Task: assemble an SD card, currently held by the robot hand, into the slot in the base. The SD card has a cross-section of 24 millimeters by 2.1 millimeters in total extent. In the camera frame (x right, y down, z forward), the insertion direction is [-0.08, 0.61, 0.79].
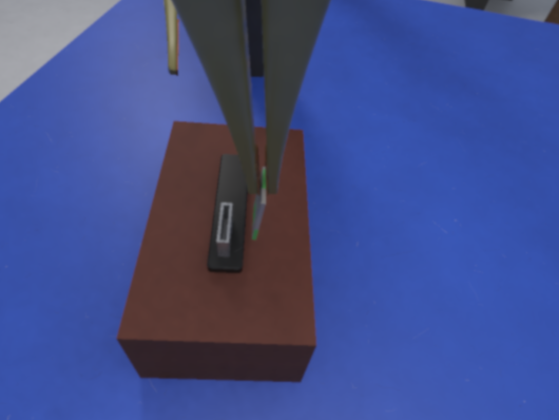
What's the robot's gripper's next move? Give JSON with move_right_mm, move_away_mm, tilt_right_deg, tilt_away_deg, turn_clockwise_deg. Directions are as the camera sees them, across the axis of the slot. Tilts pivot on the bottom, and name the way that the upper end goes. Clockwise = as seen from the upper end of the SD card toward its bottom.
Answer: {"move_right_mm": -16.6, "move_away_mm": 1.5, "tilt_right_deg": -6, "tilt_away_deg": 3, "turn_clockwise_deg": 0}
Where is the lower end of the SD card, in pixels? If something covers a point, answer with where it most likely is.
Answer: (254, 221)
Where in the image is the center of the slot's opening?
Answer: (224, 221)
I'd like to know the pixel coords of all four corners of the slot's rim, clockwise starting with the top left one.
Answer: (223, 204), (229, 205), (225, 240), (219, 239)
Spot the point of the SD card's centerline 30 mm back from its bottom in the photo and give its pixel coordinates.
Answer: (263, 186)
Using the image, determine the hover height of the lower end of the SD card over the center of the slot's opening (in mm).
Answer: 2.2 mm
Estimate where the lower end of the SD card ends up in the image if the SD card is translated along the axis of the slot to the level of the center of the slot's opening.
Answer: (254, 224)
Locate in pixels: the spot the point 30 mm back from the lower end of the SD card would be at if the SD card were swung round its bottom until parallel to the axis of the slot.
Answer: (257, 183)
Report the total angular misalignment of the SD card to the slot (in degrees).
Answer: 7 degrees
